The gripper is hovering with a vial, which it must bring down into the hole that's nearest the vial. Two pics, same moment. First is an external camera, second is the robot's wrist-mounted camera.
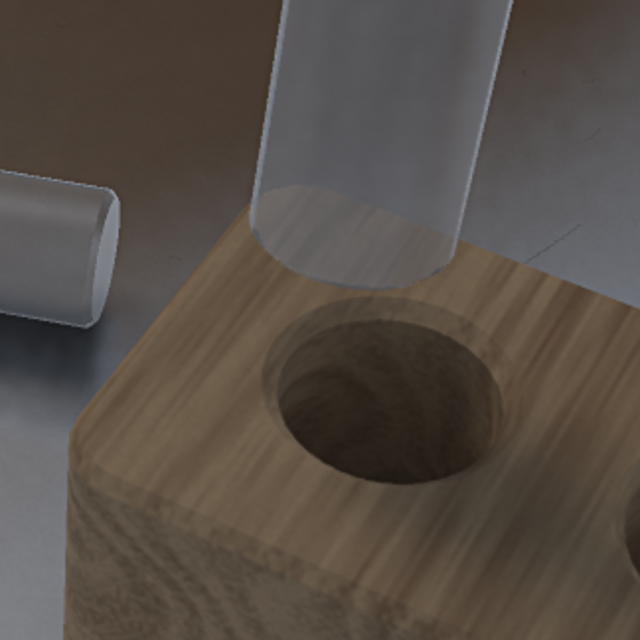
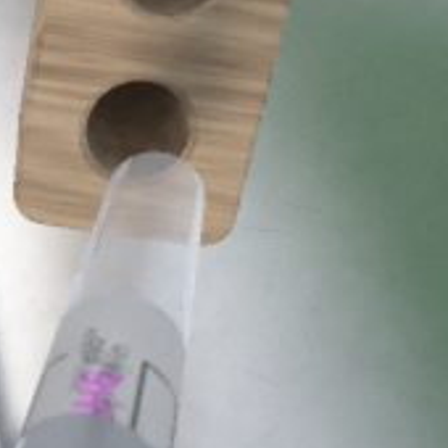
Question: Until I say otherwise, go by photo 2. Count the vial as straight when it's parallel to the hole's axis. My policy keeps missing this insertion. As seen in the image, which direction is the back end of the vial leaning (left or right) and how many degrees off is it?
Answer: Left, 11 degrees
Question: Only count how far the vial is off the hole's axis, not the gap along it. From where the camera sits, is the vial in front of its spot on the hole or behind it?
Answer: behind
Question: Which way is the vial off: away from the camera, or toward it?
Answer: away
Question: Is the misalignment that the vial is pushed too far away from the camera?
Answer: Yes
